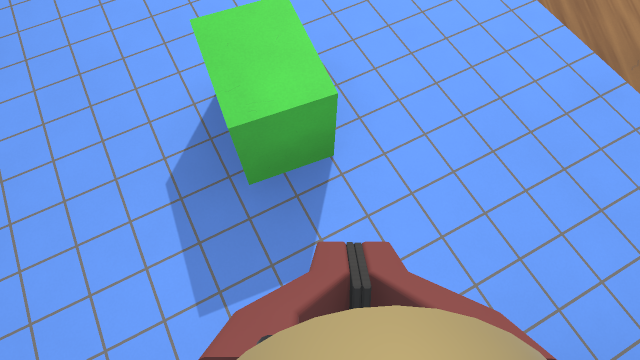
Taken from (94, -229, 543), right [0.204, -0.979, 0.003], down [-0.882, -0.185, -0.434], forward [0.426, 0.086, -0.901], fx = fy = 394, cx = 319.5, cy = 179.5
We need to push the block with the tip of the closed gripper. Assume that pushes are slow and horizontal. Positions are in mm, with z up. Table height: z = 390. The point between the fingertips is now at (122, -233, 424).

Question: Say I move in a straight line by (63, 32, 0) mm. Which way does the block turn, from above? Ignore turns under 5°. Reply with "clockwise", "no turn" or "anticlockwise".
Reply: anticlockwise
